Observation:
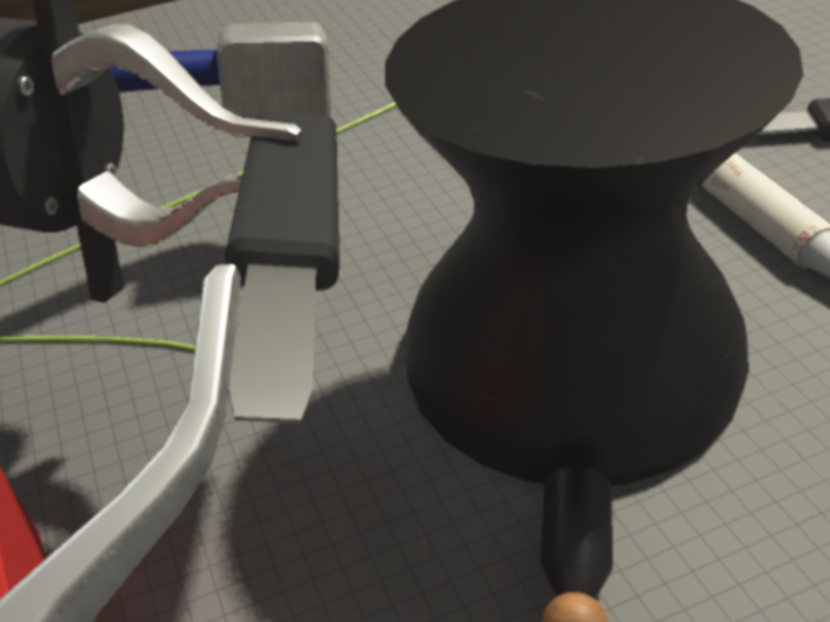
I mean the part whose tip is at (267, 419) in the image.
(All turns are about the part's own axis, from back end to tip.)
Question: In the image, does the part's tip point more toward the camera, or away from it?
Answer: toward
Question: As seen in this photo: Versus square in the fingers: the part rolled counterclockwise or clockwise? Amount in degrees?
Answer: clockwise, 6°
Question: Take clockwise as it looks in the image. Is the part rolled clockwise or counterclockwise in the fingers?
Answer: clockwise
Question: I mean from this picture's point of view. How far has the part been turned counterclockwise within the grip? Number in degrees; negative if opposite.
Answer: -6
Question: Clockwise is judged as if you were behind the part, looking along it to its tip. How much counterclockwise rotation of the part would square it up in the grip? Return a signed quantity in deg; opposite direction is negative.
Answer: -6
